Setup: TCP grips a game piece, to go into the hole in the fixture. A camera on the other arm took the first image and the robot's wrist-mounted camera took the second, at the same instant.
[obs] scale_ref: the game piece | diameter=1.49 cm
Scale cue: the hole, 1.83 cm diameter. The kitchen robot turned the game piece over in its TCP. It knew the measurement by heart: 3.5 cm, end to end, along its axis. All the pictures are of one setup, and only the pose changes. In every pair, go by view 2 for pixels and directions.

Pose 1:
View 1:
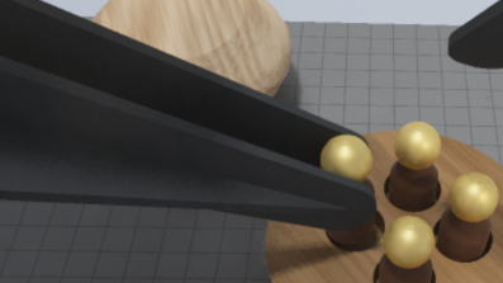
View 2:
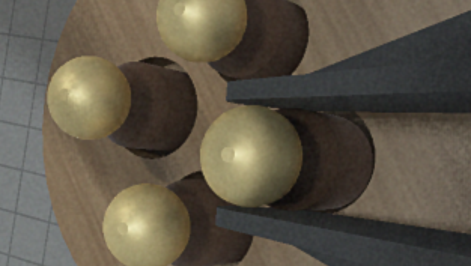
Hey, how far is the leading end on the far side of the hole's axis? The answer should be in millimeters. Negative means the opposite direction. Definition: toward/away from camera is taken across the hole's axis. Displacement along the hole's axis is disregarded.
-1.6

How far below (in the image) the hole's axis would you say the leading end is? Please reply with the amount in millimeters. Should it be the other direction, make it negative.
0.6

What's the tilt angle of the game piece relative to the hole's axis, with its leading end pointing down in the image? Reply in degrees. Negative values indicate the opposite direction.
0

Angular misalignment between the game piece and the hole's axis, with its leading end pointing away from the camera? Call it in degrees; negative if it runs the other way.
0

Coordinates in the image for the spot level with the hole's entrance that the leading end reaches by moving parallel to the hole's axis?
[328, 162]

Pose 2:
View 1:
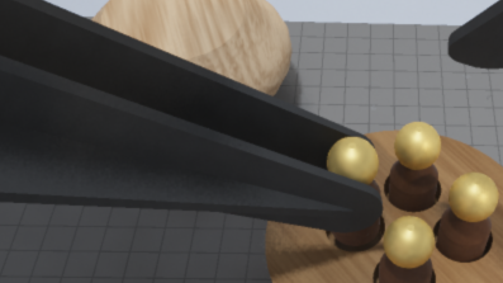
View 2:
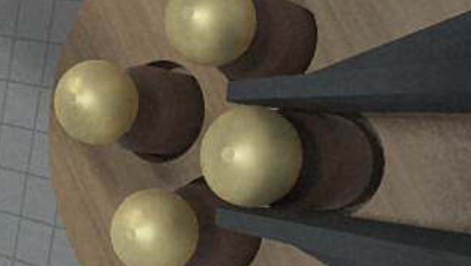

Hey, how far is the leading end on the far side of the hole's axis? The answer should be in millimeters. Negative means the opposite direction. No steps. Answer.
0.0

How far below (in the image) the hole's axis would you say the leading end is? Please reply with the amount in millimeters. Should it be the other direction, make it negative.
0.0

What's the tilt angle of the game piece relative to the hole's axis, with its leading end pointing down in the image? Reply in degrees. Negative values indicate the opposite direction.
0

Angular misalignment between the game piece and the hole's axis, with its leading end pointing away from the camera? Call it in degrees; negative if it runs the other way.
0

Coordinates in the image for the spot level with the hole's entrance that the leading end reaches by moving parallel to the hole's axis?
[327, 162]

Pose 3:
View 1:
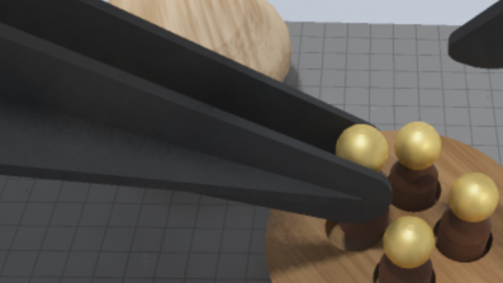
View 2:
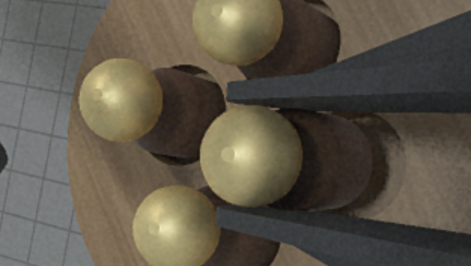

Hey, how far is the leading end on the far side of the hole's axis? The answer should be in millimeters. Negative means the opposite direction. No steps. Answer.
2.5

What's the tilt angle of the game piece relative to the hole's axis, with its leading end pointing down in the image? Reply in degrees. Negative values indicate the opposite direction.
-3

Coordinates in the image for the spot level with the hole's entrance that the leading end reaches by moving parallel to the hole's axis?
[334, 163]

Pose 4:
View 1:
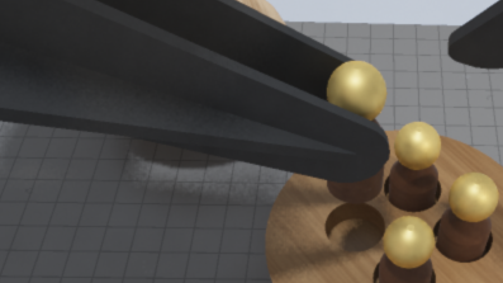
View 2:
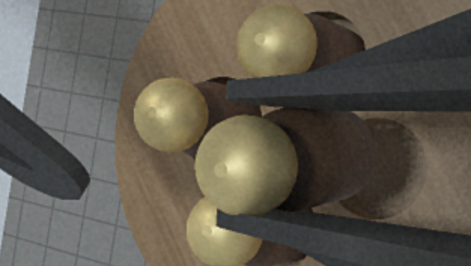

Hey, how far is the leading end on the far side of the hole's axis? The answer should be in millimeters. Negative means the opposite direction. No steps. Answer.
0.3

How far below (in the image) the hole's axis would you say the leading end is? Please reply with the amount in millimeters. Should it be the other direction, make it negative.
-1.8

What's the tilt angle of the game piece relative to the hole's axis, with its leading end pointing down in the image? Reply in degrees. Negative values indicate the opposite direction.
-6

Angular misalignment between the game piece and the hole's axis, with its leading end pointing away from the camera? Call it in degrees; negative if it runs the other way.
-2

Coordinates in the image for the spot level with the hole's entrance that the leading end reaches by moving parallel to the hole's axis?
[374, 158]

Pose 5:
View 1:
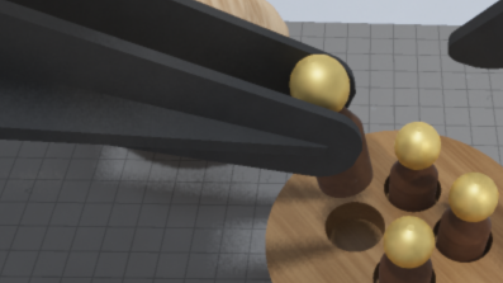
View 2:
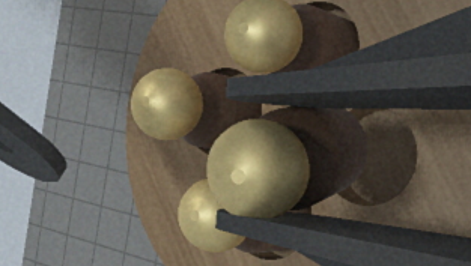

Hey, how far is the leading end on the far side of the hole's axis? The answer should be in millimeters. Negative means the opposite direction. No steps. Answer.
-2.0

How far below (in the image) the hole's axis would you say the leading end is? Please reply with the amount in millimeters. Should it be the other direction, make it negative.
-0.4

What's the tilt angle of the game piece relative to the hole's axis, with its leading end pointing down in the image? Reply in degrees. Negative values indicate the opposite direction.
-8

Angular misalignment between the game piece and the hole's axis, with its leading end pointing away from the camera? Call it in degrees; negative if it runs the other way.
10

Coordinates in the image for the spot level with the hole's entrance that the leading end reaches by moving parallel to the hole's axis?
[378, 154]
